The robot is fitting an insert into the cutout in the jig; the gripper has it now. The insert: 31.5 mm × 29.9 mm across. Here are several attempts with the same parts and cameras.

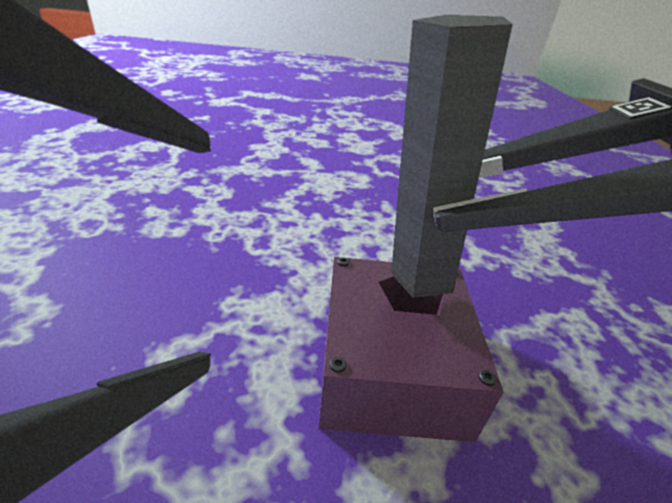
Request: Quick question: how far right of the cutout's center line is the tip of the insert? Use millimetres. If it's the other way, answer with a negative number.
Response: 3

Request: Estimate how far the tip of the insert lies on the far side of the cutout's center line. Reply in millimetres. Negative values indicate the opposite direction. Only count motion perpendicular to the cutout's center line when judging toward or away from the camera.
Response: -2

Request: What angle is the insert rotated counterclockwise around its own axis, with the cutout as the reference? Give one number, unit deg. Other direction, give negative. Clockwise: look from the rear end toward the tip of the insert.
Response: 9.6

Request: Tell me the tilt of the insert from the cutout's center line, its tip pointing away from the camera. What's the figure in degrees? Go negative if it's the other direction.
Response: 3.3

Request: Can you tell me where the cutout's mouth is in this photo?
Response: (413, 292)

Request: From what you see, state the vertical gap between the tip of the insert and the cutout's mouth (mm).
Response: 13

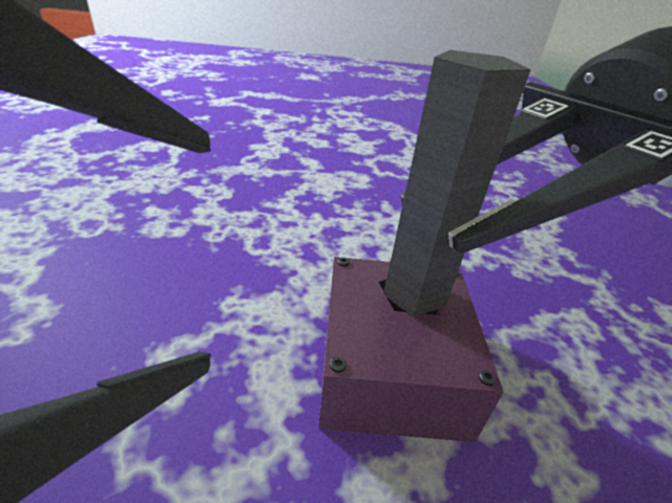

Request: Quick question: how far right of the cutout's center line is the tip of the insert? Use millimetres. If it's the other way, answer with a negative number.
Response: 1

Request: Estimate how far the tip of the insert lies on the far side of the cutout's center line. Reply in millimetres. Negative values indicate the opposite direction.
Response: -3

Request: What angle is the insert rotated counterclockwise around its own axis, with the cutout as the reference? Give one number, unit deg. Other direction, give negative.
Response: 27.7

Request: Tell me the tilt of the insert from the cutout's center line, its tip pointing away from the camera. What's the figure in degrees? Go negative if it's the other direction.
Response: 1.6

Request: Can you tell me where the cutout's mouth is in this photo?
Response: (413, 292)

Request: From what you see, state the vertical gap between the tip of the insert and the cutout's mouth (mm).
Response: 2
